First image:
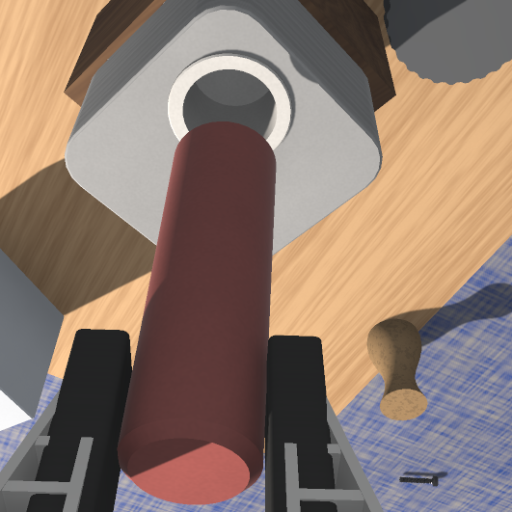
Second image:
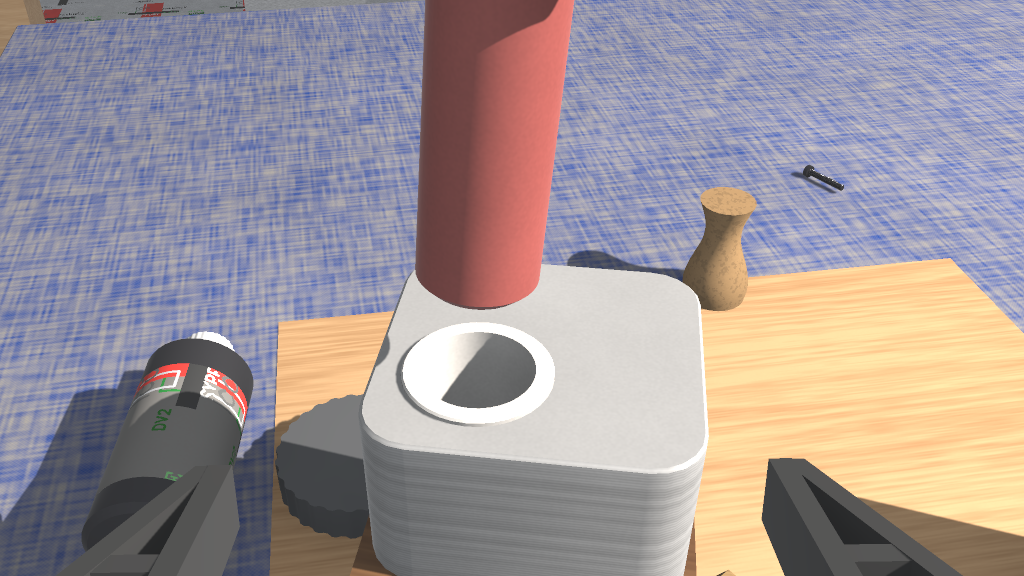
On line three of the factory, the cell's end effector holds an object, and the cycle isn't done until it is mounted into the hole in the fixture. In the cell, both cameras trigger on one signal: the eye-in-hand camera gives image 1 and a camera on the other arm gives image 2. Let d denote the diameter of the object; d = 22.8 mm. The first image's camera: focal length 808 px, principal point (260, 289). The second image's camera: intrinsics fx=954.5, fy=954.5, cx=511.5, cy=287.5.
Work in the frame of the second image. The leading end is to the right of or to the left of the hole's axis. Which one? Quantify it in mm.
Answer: 0.0 mm
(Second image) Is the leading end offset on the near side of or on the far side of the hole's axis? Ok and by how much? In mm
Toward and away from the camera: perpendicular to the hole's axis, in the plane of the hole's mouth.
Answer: 0.0 mm
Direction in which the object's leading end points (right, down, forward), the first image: [0.04, -0.71, 0.70]
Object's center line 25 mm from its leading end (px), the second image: (486, 157)
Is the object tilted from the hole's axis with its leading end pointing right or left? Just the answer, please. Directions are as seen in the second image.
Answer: Left
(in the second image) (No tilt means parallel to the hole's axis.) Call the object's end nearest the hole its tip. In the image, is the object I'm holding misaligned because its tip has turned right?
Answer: No
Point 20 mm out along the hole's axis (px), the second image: (476, 285)
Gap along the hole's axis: 21.3 mm
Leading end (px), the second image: (476, 280)
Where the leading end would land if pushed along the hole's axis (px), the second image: (477, 368)
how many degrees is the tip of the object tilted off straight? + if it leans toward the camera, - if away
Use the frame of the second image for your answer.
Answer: +2°
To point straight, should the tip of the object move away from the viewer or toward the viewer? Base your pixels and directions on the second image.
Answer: away
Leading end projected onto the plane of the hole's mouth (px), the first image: (229, 113)
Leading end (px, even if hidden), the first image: (225, 159)
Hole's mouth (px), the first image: (229, 113)
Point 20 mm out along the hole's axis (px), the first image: (225, 156)
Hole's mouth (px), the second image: (478, 368)
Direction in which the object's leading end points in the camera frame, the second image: [-0.09, 0.83, 0.56]
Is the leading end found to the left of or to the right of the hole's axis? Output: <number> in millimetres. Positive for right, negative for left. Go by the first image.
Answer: 0.0
